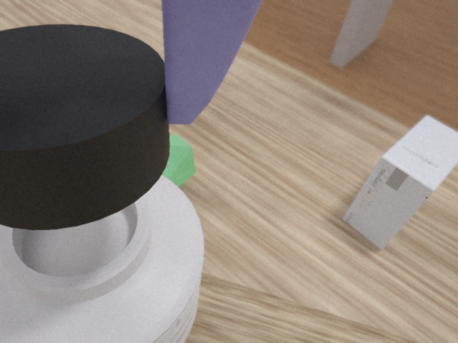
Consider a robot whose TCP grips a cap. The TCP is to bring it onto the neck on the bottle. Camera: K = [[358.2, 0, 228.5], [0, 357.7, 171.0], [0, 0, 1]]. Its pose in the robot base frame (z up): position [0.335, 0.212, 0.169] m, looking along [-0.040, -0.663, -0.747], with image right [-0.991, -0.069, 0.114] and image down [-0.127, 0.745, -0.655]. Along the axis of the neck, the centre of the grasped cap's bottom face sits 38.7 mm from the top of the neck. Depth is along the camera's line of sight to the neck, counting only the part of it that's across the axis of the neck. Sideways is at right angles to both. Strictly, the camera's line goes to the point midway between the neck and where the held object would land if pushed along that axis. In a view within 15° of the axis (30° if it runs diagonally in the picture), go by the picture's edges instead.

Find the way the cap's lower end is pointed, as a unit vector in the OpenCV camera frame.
[-0.08, 0.71, 0.70]
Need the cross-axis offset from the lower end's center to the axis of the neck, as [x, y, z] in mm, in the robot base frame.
[5.6, 0.6, 0.0]
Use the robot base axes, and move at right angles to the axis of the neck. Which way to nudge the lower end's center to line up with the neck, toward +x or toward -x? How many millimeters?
5.6 mm +x
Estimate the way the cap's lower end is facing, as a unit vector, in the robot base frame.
[-0.03, 0.07, -1.00]
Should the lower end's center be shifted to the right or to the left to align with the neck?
left
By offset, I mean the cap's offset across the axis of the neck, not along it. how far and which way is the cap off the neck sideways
5.0 mm right
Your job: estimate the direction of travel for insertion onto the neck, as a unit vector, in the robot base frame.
[0.00, 0.00, -1.00]
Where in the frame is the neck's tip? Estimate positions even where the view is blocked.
[77, 221]
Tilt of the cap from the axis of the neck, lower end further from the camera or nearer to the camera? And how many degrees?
5° nearer
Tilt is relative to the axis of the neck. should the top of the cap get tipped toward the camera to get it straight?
yes
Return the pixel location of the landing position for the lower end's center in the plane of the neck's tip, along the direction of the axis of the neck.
[92, 222]
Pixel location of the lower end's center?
[70, 150]
